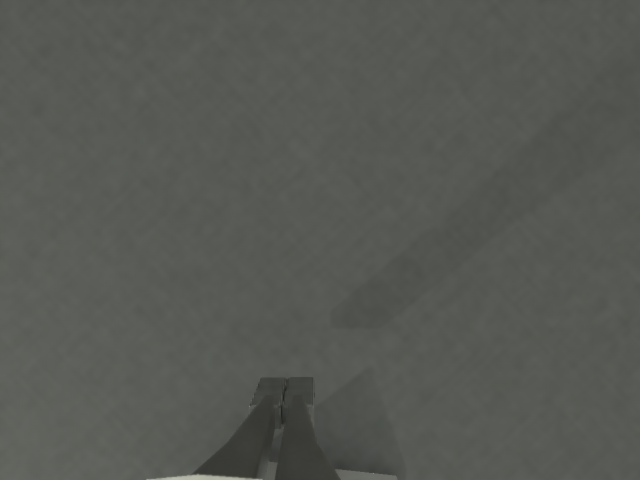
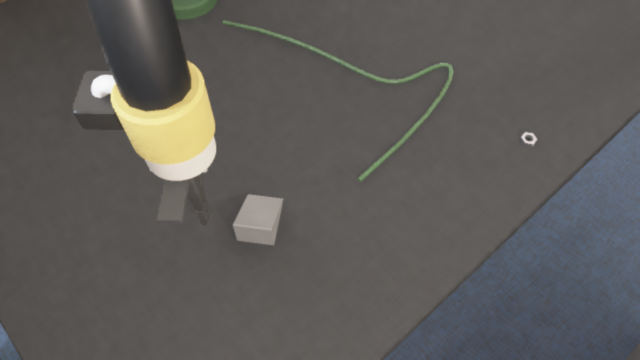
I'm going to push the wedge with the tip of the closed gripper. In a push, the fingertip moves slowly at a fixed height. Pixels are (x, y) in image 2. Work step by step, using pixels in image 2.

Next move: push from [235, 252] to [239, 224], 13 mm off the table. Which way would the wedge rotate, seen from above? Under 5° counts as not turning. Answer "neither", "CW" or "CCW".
Center of mass: [258, 220]
Looking along the push, its line passes 20 mm left of the center of mass.
Pushing on the left turns it clockwise.
Answer: CW
